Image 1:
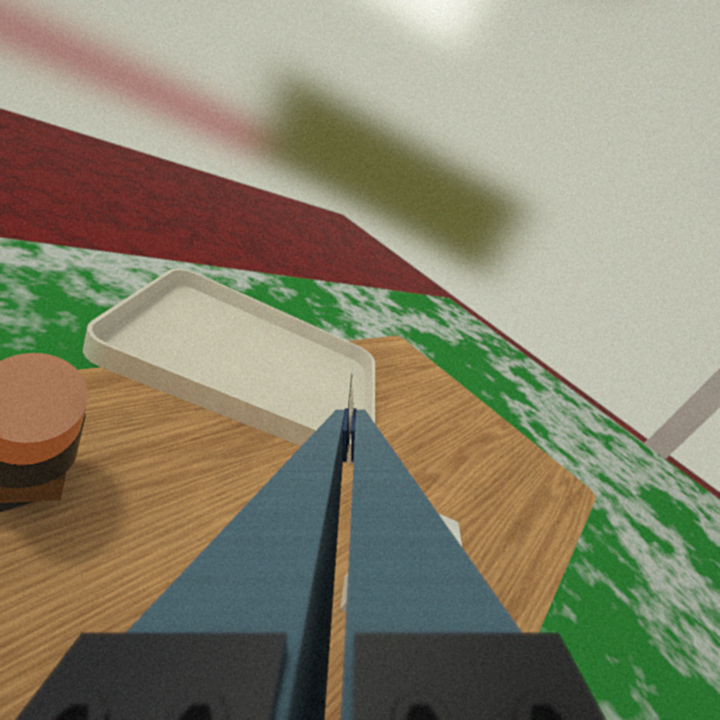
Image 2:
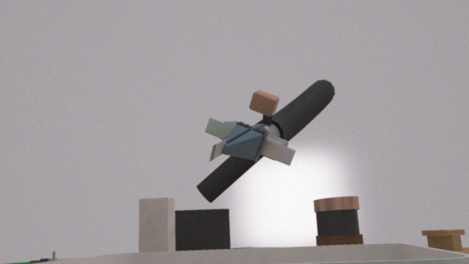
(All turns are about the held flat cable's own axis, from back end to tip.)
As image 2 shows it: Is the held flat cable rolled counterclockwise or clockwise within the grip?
counterclockwise

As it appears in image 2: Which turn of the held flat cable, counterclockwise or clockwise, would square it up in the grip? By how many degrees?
6° clockwise

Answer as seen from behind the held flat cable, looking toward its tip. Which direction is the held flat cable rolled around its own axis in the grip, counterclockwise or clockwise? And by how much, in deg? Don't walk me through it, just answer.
6° clockwise
